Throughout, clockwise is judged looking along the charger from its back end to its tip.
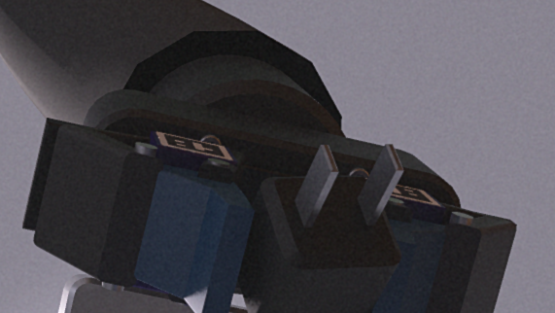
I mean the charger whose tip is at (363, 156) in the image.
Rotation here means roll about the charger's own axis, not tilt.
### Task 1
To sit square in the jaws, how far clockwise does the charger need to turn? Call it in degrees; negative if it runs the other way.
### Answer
-17
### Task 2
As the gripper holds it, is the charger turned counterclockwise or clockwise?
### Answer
clockwise
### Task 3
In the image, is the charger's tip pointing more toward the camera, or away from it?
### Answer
toward
